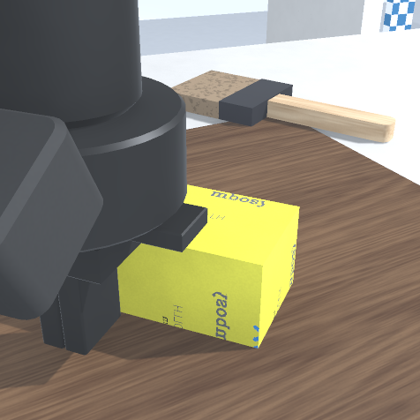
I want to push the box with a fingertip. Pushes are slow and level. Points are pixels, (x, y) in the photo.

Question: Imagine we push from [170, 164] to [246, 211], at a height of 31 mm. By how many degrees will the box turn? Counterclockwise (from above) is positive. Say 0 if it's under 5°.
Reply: -10
